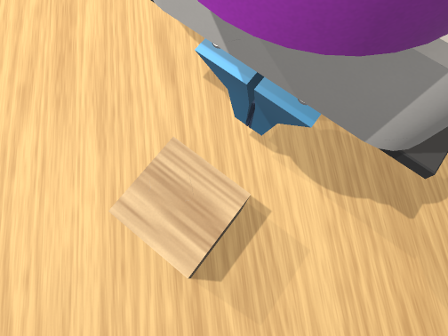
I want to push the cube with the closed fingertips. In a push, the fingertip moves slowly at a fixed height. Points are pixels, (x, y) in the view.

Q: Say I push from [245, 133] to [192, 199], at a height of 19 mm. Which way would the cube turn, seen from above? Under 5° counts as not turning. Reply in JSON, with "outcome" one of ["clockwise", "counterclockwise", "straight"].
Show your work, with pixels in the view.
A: In the view, it goes mostly down.
The center of mass is at [182, 211].
The push's line passes through the center of mass.
Pushing down, through the center of mass, slides it with almost no turn.
Answer: {"outcome": "straight"}
